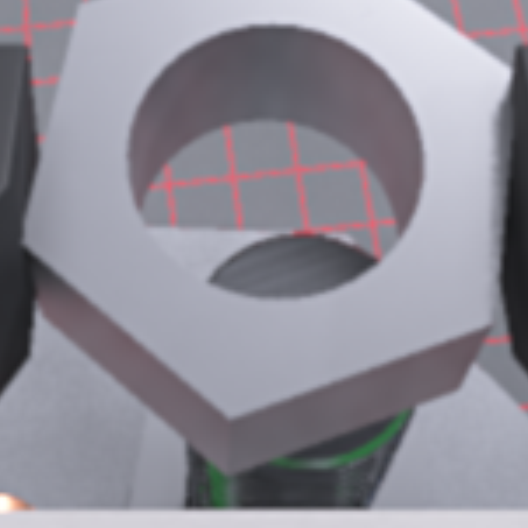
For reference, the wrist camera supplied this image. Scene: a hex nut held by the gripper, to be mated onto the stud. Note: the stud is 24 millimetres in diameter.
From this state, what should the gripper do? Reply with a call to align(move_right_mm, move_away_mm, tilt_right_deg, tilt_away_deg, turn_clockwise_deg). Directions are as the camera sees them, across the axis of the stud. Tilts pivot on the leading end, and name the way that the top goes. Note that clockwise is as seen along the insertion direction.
align(5.0, -7.5, 0, 0, 0)
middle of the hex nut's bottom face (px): (267, 240)
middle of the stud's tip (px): (305, 344)
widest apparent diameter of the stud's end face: 229 px
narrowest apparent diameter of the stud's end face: 220 px
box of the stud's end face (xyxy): [192, 236, 419, 460]
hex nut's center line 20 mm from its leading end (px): (275, 157)
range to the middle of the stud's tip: 15.4 cm
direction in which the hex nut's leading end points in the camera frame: [0.00, 0.49, 0.87]
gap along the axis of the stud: 6.3 mm
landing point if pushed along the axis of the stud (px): (265, 262)
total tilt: 0°
